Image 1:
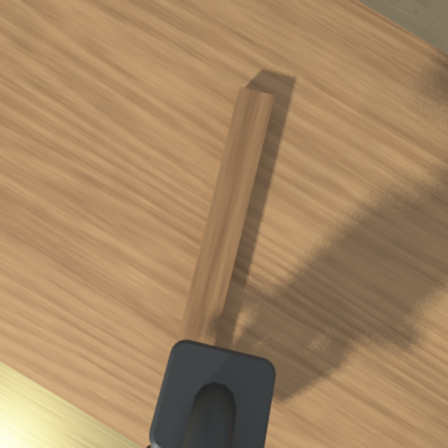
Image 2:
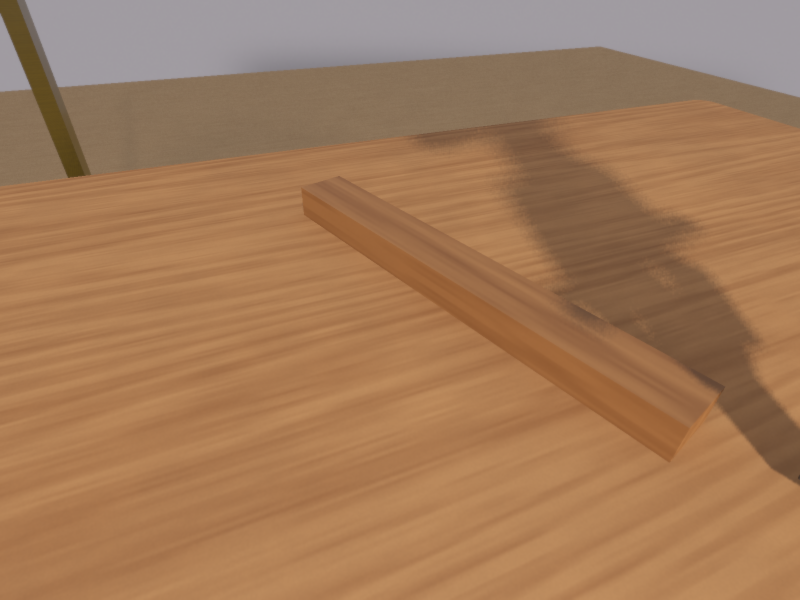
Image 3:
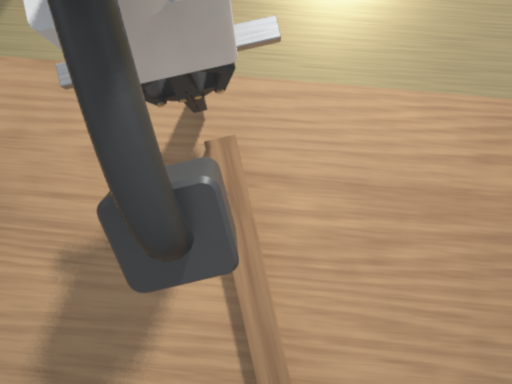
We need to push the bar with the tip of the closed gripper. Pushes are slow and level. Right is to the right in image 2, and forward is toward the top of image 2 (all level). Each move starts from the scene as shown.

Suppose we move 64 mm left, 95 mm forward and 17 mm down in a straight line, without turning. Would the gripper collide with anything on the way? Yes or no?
Yes

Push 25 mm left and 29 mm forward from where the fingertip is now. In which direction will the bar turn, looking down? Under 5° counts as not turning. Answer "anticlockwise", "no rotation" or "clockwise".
no rotation

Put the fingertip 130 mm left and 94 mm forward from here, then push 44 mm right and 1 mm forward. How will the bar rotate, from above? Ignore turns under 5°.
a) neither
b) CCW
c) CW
a
